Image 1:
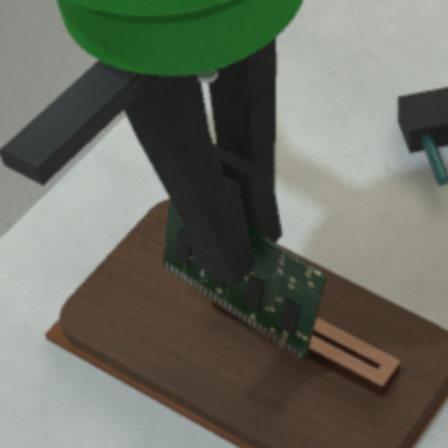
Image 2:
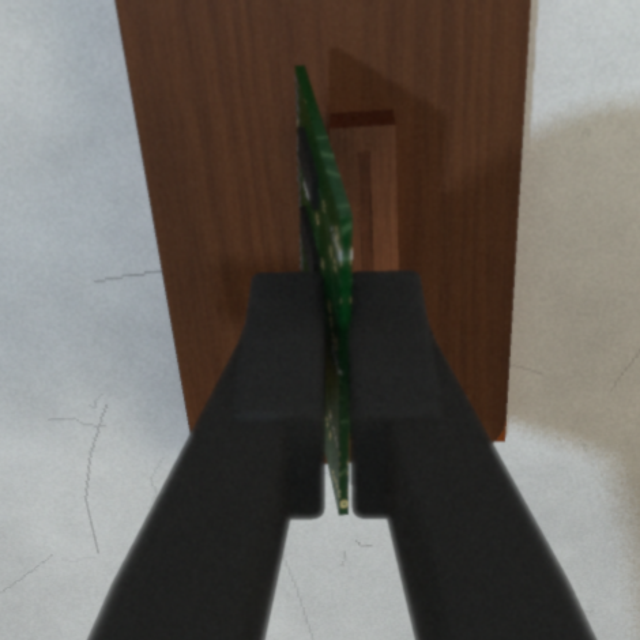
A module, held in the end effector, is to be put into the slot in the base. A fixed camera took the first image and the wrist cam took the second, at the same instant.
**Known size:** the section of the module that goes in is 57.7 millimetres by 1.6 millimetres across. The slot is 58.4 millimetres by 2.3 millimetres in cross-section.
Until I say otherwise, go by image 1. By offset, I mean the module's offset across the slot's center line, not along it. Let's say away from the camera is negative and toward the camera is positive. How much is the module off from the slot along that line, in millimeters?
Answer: -4.2 mm
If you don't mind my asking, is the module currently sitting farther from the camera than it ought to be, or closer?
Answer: farther
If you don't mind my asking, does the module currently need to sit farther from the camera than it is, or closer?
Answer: closer
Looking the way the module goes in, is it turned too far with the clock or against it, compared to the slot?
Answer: With it
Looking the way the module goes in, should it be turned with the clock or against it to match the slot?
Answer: Against it
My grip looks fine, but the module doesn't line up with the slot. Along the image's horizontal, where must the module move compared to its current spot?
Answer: To the right of it.
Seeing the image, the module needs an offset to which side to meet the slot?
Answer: The right
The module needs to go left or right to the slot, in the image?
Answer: Right
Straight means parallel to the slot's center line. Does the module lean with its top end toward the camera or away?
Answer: away
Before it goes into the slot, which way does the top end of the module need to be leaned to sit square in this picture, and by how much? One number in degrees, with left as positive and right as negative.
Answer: 10.9°
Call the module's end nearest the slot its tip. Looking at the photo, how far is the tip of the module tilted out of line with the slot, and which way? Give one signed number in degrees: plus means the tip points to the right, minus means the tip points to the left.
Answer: -10.9°
